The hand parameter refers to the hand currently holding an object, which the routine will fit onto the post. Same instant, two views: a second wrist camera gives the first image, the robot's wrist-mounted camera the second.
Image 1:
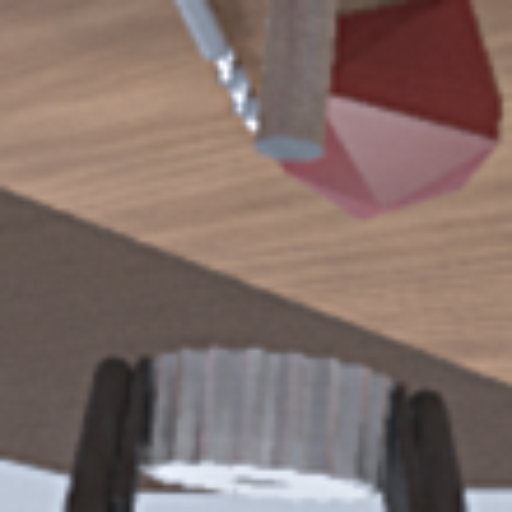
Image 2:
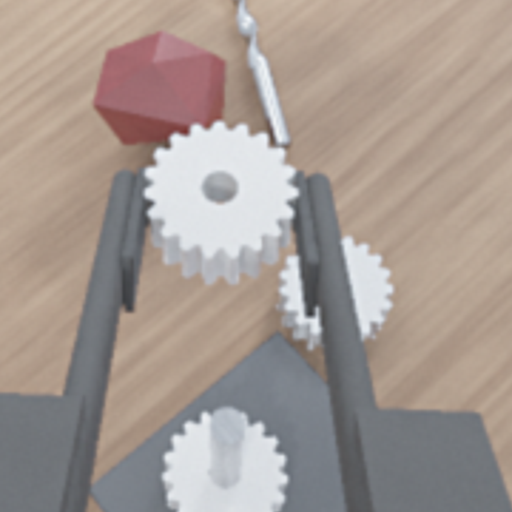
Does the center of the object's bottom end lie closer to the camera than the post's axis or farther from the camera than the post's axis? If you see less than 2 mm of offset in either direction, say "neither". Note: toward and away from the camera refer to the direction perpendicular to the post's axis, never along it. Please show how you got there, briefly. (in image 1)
Image 1: leading end at (270, 374), post at (288, 149)
Image 2: leading end at (219, 217), post at (227, 425)
Let g be the gap along the axis, d the offset away from image 1's camera, and s the offset to the right in image 1
s ≈ 0.4 mm
In image 1 it looks 26.4 mm out along the axis: 0.94 g + 0.33 d = 26.4
In image 2 it looks 39.0 mm out along the axis: 0.24 g + 0.97 d - 0.08 s = 39.0
Solving: g = 15.3 mm, d = 36.5 mm
Final answer: Farther

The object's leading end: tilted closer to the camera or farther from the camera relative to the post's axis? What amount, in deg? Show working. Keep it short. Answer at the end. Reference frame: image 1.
If it were straight, the object would be seen about 78° from end-on
It's seen about 79° from end-on
Its rear end leans 79 - 78 = 1° farther from the camera, so its leading end points closer to the camera
Final answer: Closer, 1 degree
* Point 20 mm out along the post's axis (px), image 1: (270, 347)
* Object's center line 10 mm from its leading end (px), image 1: (263, 458)
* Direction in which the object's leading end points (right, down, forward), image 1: [0.11, -0.97, 0.20]
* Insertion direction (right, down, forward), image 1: [0.11, -0.97, 0.22]
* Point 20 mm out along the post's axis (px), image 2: (228, 397)
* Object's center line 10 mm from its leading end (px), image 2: (220, 194)
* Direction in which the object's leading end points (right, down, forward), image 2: [0.09, 0.50, 0.86]
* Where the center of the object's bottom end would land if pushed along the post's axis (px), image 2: (219, 248)
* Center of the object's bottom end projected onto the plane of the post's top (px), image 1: (282, 251)

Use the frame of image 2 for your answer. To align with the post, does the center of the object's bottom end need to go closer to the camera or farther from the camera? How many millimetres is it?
Closer, 36.6 mm

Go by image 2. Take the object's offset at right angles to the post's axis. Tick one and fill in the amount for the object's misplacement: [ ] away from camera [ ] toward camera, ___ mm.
Away from camera, 36.6 mm
